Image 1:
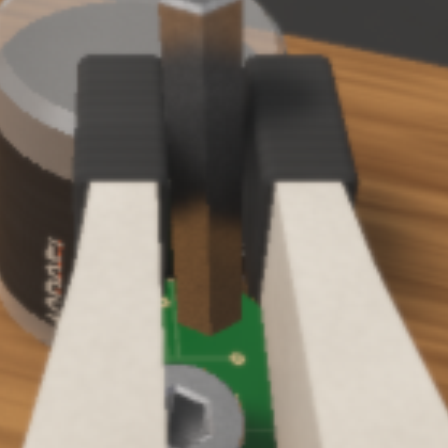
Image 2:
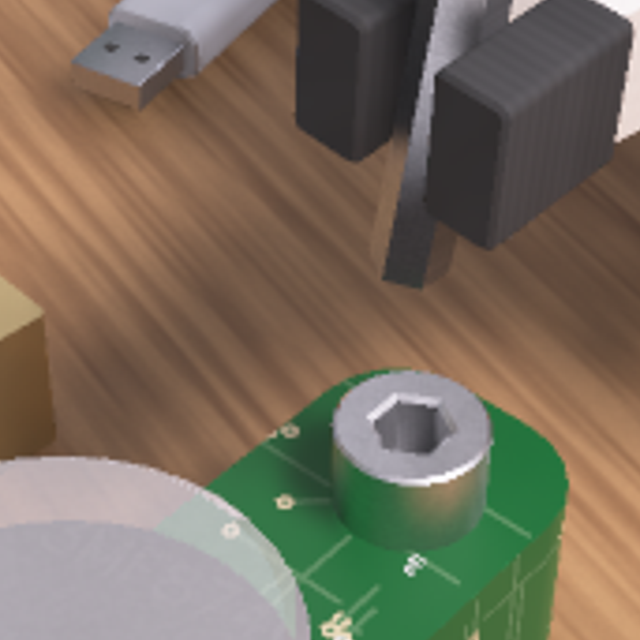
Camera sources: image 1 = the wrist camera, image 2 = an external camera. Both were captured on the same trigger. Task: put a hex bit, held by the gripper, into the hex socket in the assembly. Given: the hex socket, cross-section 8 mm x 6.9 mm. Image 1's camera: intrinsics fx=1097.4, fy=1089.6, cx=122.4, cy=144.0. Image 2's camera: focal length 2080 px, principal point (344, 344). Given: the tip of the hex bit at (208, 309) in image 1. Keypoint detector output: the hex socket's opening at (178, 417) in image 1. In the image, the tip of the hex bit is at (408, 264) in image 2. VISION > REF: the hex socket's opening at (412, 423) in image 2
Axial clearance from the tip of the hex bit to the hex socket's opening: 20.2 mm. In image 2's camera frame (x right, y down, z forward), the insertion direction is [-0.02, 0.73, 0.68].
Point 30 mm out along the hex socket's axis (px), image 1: (208, 251)
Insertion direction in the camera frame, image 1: [-0.06, 0.72, 0.69]
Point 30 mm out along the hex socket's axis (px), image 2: (425, 185)
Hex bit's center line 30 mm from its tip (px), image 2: (463, 8)
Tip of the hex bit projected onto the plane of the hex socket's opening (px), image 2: (401, 419)
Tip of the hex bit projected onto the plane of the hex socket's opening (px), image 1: (188, 414)
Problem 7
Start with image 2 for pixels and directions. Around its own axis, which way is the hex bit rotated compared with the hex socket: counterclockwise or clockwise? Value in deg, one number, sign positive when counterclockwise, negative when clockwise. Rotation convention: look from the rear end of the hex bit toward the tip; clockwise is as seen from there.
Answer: -3
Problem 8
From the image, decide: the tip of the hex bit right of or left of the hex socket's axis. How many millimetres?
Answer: Left, 1.1 mm
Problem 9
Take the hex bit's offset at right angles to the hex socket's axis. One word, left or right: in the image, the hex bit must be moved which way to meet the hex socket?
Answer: right
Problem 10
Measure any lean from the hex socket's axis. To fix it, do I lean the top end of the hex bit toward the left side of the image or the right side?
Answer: Left side
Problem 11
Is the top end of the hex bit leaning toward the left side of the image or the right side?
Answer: Right side
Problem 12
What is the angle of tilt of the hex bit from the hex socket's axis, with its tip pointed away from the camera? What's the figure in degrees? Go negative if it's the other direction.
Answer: 4
